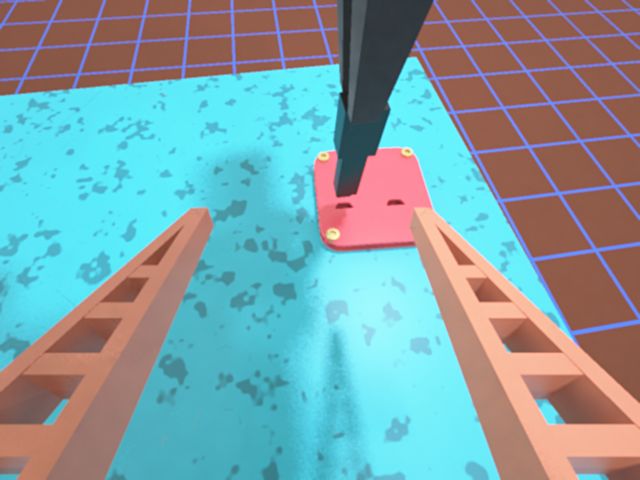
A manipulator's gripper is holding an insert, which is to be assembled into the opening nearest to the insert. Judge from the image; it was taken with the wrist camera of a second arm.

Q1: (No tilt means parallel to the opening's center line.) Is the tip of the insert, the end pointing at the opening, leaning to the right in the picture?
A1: No
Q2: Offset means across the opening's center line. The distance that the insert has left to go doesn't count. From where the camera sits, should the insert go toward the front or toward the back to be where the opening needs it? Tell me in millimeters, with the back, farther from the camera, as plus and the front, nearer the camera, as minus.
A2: +0.9 mm
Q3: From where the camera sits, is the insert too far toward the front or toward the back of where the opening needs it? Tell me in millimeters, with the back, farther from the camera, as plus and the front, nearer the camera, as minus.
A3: -0.9 mm
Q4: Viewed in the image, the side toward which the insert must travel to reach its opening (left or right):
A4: Right
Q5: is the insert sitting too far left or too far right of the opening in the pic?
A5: too far left
